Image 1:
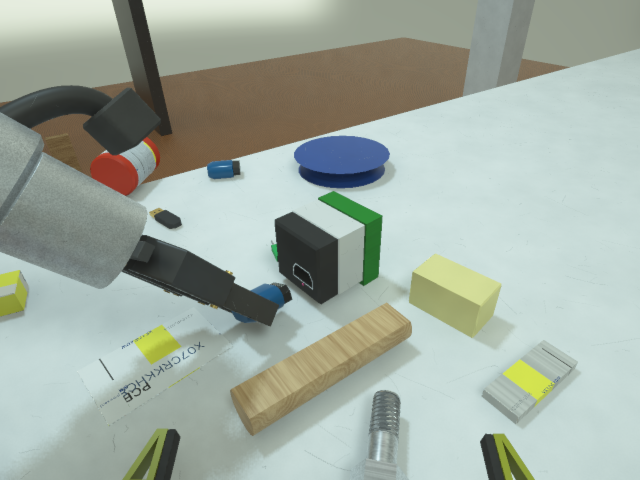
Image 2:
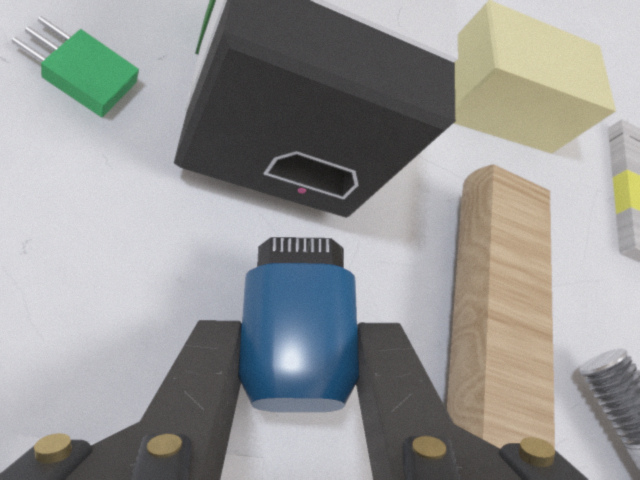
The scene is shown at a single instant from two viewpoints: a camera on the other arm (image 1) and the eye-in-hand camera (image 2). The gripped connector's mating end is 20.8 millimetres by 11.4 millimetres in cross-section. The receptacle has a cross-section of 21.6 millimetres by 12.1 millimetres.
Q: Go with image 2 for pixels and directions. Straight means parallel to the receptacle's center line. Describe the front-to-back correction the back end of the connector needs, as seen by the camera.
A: Leaning away from the camera
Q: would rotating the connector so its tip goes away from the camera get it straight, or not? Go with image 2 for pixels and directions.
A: no
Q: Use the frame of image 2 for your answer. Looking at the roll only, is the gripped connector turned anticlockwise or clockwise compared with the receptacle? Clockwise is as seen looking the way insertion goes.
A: Anticlockwise
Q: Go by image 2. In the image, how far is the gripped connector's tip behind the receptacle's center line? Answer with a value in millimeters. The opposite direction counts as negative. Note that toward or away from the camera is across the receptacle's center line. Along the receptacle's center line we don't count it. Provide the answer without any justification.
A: 3.5
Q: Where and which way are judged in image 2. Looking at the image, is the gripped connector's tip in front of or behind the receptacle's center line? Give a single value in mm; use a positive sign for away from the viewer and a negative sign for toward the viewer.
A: 3.5
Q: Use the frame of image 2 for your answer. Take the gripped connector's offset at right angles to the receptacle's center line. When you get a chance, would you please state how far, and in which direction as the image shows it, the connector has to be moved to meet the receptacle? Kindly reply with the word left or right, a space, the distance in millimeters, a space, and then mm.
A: right 1.3 mm
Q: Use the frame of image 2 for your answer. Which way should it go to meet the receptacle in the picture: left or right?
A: Right
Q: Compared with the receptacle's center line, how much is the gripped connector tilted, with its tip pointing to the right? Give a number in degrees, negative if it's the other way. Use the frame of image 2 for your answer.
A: -5
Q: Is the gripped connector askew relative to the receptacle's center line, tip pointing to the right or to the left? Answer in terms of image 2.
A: Left
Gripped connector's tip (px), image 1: (282, 290)
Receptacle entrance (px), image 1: (302, 275)
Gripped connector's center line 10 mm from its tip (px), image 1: (271, 296)
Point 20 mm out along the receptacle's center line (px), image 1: (281, 286)
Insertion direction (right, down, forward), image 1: [0.76, -0.38, 0.53]
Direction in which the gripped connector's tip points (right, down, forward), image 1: [0.71, -0.33, 0.62]
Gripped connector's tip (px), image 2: (301, 248)
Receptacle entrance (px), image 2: (315, 174)
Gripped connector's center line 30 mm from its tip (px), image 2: (298, 368)
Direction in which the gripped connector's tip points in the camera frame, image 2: [0.00, -0.87, 0.49]
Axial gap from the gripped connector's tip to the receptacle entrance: 19.4 mm
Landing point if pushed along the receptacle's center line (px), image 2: (309, 181)
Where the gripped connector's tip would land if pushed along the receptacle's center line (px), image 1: (302, 278)
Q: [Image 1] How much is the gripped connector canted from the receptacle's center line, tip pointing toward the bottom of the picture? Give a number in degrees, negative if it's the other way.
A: 1
